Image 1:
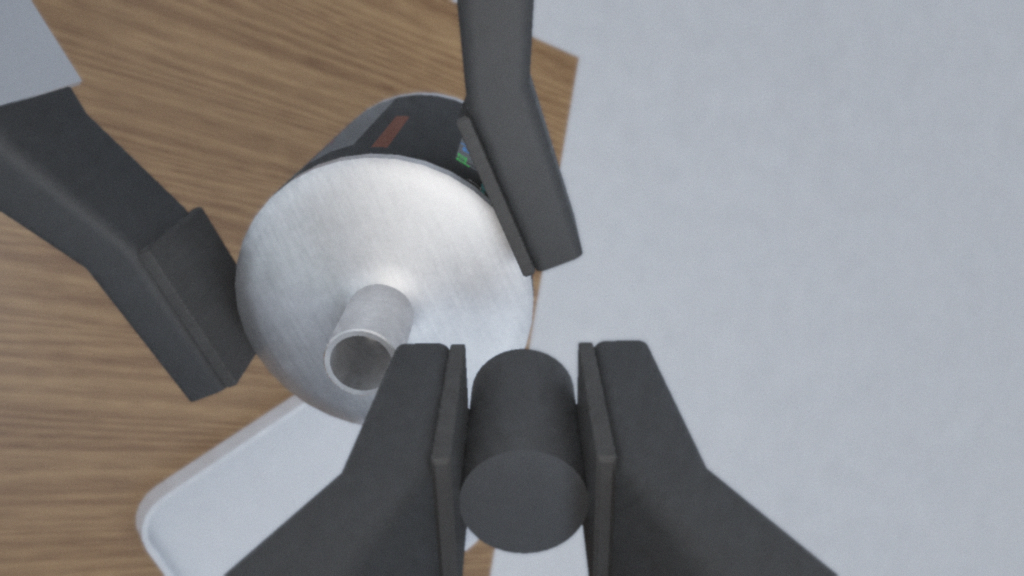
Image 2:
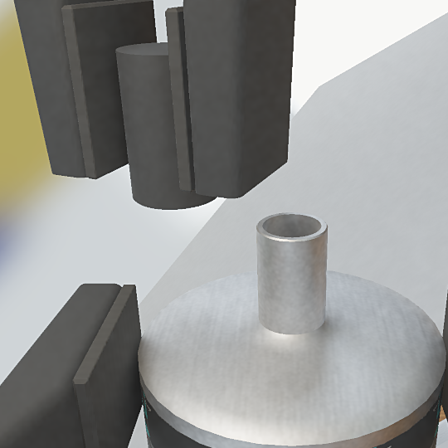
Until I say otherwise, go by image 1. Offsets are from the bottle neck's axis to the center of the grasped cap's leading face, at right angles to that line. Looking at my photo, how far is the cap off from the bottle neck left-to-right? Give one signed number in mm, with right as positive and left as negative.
+26.3 mm
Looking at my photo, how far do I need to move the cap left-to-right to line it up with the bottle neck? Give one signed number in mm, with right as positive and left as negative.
-26.3 mm
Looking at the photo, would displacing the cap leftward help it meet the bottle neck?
Yes
